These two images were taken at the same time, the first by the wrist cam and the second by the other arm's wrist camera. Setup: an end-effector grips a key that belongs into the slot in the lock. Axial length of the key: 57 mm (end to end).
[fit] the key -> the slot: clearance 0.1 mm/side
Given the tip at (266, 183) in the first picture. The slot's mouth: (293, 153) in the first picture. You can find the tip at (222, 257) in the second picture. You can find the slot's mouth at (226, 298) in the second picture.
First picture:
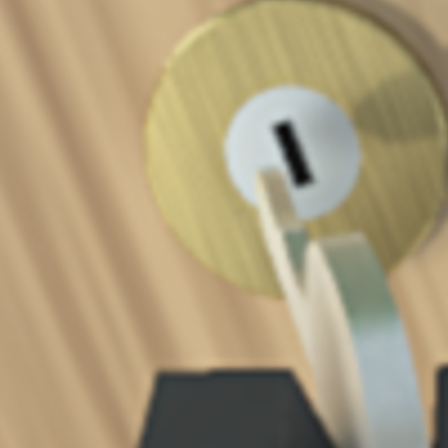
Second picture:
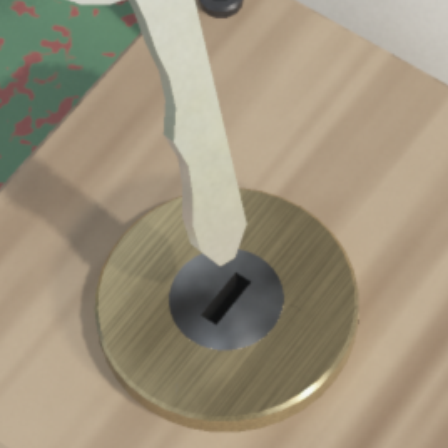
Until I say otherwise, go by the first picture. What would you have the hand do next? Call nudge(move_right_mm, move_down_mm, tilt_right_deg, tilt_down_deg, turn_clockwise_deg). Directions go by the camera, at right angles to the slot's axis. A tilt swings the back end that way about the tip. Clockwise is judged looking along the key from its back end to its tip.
nudge(0.1, 0.1, -22, -4, -16)
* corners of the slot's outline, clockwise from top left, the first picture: (269, 124), (291, 117), (316, 182), (295, 189)
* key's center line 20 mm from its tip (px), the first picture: (304, 282)
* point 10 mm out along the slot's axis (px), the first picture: (263, 187)
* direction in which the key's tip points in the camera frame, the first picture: [-0.27, -0.21, 0.94]
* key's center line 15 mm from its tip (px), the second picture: (192, 136)
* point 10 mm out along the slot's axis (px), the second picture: (222, 251)
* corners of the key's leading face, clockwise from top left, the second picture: (209, 258), (224, 249), (235, 257), (220, 266)
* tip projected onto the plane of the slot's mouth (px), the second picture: (226, 299)
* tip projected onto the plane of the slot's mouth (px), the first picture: (292, 153)
